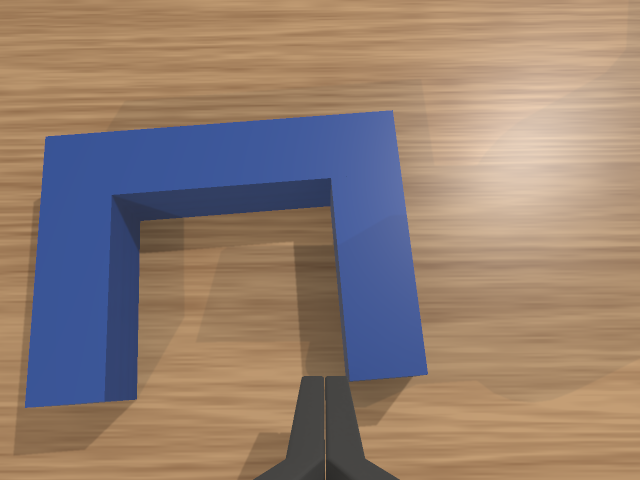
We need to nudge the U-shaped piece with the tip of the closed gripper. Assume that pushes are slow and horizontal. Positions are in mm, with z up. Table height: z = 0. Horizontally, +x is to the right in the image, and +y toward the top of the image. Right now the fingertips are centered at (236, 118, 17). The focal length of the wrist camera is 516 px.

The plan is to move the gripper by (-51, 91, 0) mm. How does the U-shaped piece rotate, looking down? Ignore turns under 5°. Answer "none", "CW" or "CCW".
none
